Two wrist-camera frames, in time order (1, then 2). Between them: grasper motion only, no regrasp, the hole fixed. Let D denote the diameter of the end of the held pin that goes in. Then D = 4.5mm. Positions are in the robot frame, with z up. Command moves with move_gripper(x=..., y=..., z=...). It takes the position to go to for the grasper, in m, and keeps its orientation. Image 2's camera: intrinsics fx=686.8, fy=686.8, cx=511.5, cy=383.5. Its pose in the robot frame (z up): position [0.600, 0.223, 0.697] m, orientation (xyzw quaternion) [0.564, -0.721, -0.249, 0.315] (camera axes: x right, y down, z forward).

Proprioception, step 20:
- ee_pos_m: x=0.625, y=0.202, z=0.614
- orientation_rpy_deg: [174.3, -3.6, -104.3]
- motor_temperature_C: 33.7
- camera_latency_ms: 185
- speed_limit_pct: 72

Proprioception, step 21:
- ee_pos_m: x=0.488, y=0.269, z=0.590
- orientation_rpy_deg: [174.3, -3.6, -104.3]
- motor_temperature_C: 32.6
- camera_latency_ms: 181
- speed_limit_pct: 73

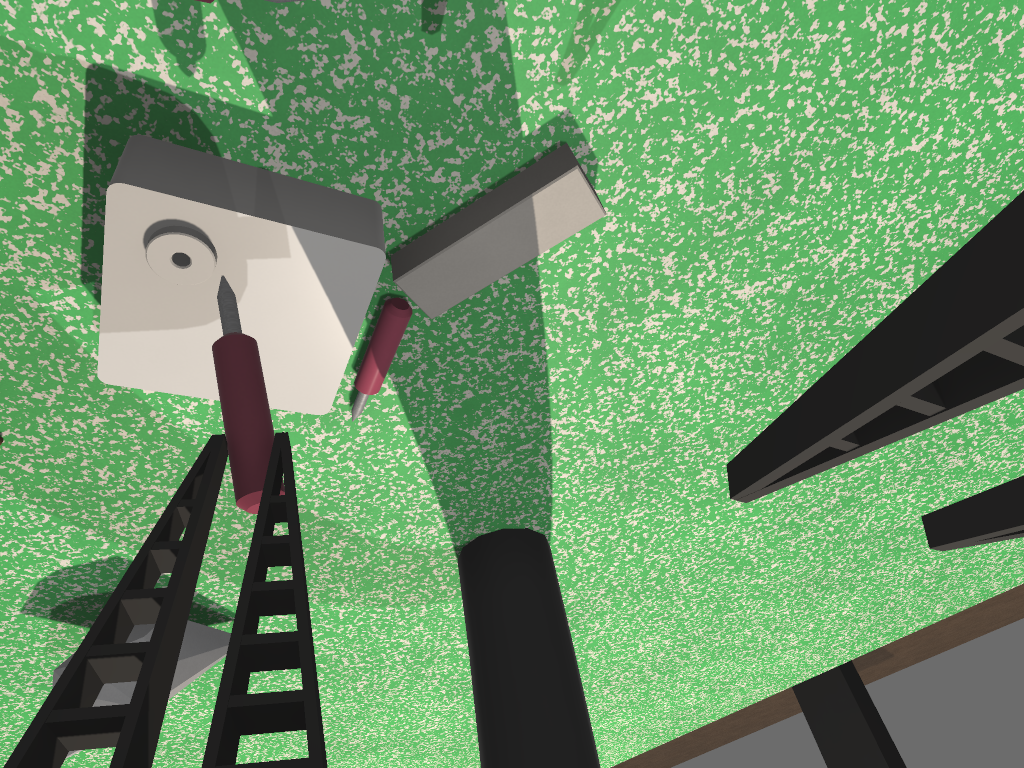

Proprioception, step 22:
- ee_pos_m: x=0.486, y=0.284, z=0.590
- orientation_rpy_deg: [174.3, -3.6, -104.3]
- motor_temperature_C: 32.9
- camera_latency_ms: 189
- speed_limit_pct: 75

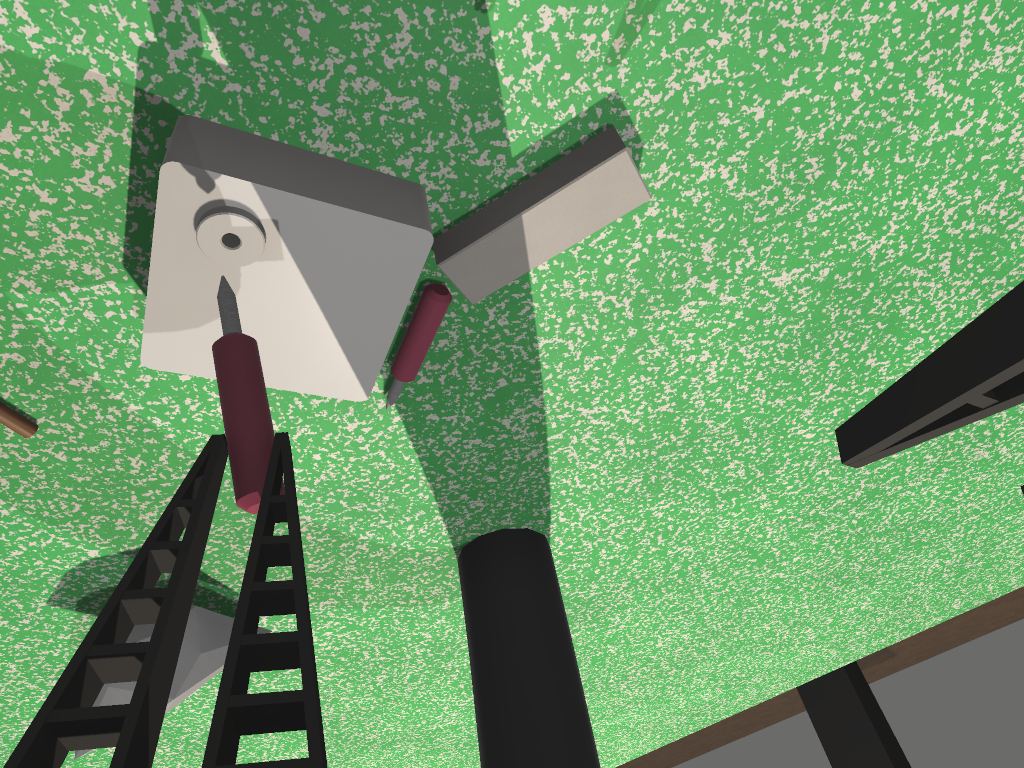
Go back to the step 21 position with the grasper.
move_gripper(x=0.488, y=0.269, z=0.590)

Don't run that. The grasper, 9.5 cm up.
move_gripper(x=0.486, y=0.284, z=0.685)

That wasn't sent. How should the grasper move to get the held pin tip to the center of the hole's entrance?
move_gripper(x=0.486, y=0.283, z=0.575)
